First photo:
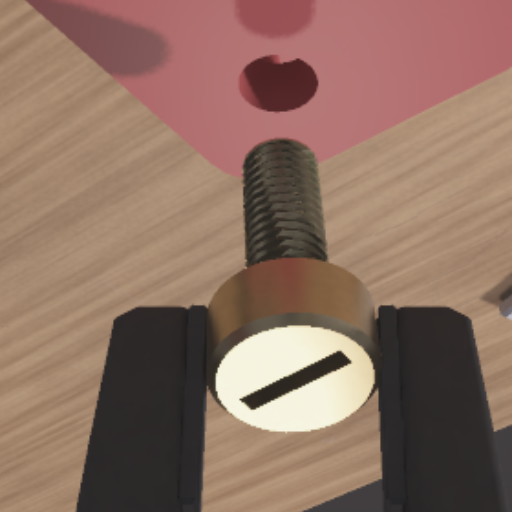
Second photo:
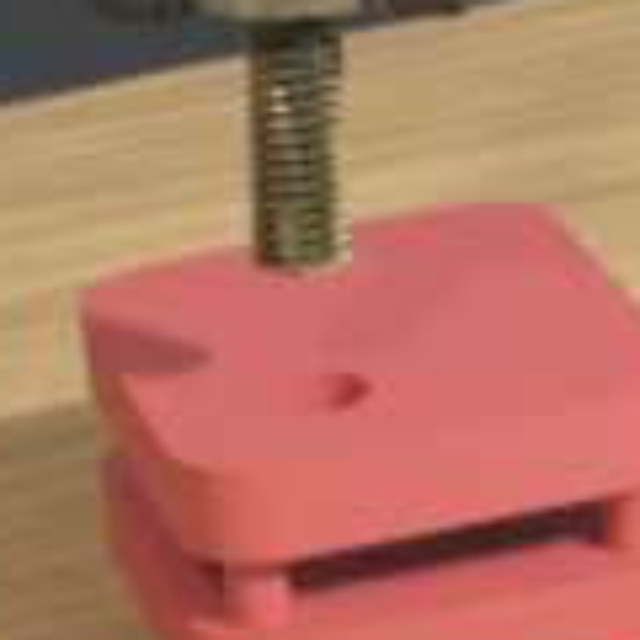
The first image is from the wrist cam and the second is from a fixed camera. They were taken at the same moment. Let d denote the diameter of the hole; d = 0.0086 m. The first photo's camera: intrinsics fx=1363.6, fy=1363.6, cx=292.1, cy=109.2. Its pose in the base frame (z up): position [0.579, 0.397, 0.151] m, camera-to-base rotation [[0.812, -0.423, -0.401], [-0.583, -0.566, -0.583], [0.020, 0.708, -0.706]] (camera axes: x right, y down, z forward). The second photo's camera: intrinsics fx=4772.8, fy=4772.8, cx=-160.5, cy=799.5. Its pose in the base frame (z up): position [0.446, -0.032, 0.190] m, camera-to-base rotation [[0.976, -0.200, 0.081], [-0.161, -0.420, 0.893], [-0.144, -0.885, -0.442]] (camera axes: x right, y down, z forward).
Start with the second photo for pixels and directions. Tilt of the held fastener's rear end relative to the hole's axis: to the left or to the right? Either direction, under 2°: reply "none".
Right

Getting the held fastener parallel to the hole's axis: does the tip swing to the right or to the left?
Right

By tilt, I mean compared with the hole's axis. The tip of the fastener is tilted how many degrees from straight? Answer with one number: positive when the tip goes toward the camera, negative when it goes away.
+6°

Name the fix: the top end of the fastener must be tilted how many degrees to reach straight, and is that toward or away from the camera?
6 degrees toward the camera
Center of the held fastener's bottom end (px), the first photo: (280, 165)
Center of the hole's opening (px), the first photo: (278, 83)
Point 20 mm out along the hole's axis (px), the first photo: (280, 227)
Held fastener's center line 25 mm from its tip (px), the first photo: (293, 351)
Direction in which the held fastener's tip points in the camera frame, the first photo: [-0.05, -0.62, 0.79]
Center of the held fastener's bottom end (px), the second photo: (299, 264)
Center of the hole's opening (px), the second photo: (317, 392)
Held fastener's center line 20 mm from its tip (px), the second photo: (293, 11)
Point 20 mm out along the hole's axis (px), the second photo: (291, 155)
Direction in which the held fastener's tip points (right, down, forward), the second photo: [0.06, 0.93, 0.36]
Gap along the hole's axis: 11 mm
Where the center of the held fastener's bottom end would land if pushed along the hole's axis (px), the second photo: (314, 396)
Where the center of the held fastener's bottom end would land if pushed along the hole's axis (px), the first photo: (278, 88)
